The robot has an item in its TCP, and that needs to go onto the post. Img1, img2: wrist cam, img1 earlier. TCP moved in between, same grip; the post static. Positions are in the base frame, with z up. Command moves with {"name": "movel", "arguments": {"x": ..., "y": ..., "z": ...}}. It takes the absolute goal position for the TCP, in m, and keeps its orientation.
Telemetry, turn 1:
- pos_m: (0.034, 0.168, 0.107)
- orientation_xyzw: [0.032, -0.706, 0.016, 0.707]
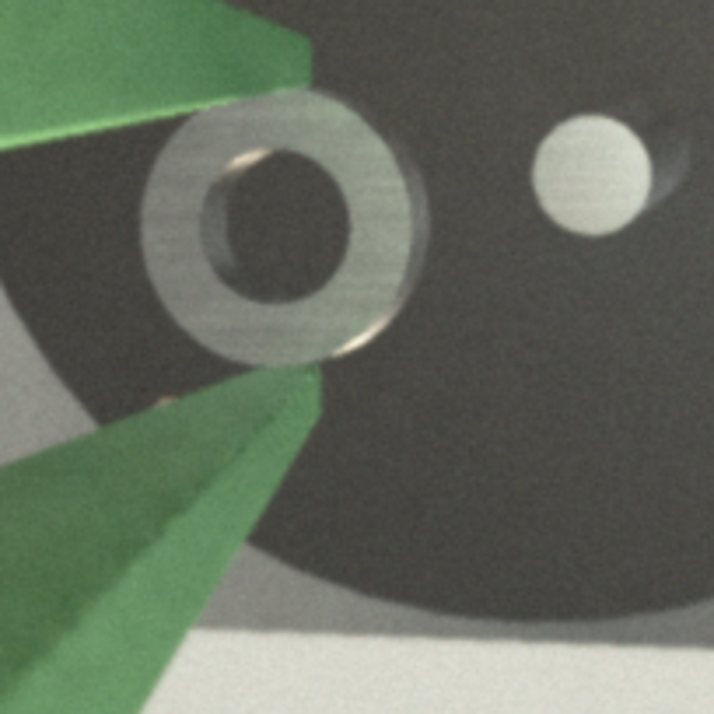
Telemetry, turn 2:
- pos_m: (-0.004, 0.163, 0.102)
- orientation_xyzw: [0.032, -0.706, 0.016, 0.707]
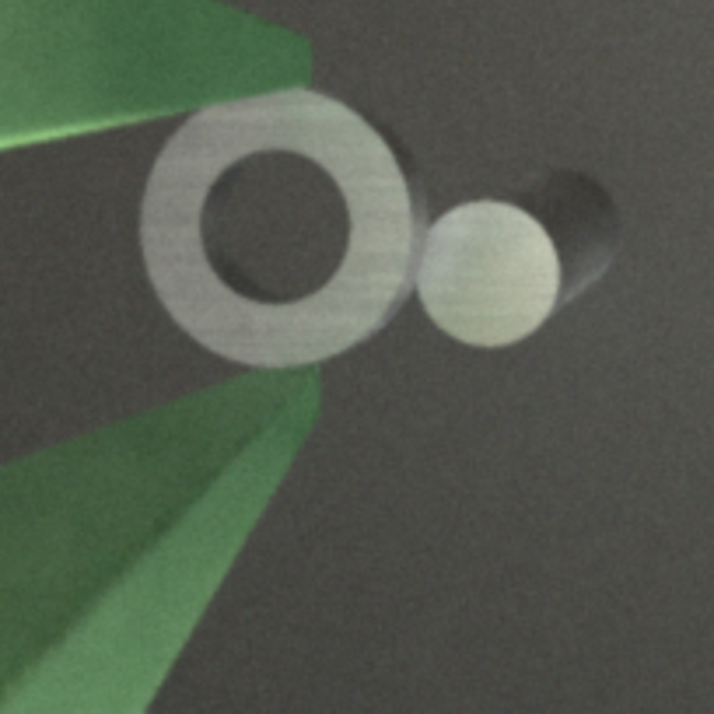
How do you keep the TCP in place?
{"name": "movel", "arguments": {"x": -0.004, "y": 0.163, "z": 0.102}}
